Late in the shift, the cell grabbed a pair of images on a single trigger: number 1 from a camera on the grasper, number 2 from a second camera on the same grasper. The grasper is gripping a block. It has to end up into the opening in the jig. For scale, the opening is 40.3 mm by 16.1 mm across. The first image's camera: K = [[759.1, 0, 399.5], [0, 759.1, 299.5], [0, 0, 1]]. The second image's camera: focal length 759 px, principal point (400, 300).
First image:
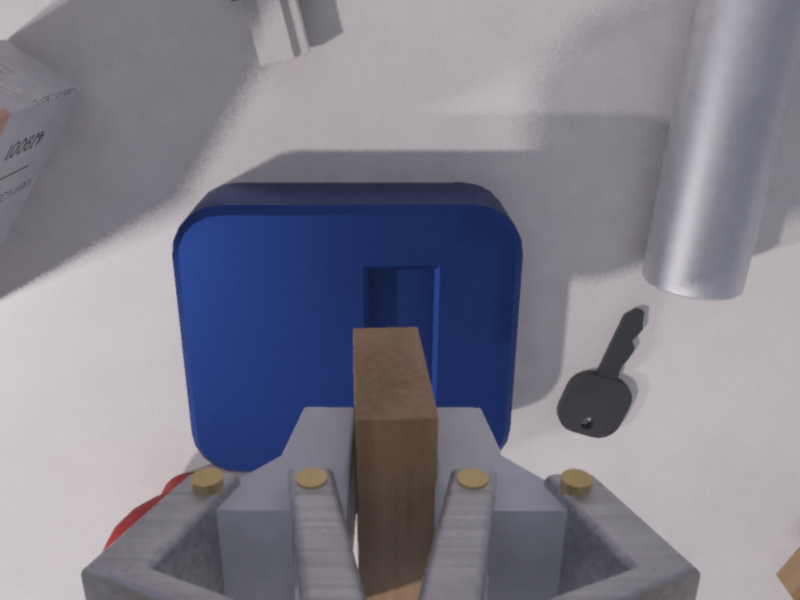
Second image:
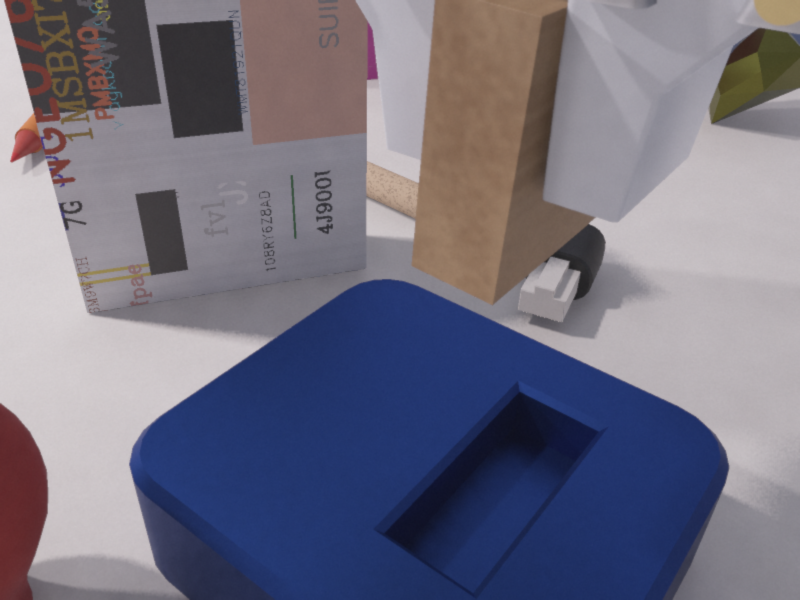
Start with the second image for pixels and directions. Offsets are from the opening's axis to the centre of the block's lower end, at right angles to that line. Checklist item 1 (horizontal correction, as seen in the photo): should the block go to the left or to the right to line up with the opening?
Right
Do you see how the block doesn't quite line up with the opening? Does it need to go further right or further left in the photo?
It needs to go further right.
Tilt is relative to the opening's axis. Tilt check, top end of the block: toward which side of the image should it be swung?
Left
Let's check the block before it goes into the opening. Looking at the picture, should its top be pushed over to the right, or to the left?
Left
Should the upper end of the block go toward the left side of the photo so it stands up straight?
Yes
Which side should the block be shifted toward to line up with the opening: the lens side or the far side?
the lens side
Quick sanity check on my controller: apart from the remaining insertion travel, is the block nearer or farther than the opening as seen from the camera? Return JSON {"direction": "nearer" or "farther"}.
{"direction": "farther"}
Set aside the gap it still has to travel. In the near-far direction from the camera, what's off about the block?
It's too far from the camera.
